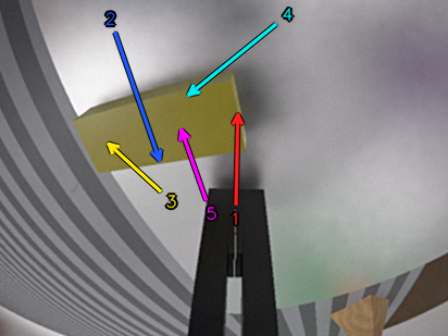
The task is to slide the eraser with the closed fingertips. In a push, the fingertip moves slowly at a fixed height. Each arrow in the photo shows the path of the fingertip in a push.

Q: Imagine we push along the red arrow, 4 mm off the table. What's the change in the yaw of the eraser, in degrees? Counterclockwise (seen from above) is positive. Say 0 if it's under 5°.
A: 31
